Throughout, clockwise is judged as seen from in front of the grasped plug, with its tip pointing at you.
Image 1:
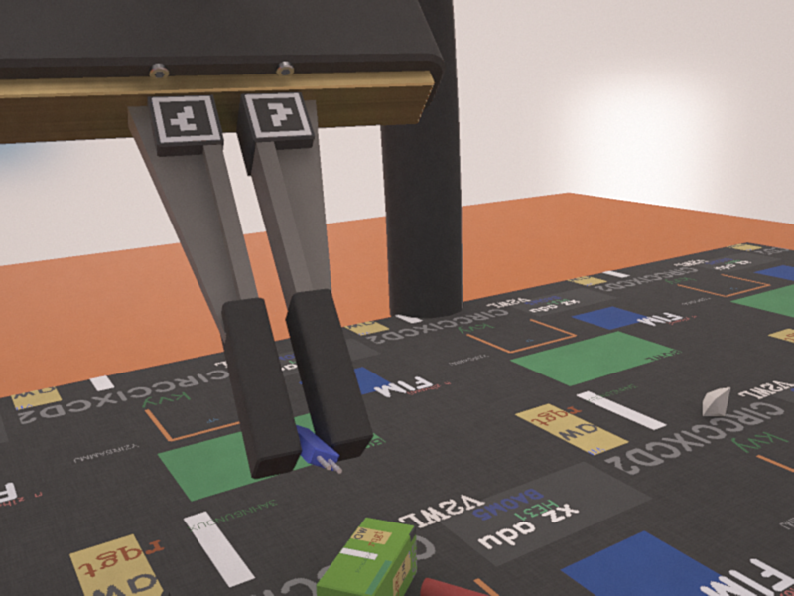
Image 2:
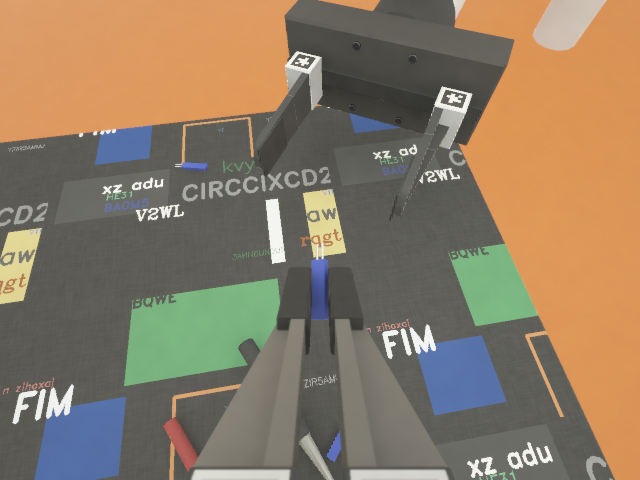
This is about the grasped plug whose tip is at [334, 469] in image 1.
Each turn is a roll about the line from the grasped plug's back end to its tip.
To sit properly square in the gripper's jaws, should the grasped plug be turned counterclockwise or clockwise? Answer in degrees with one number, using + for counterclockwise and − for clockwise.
28.4
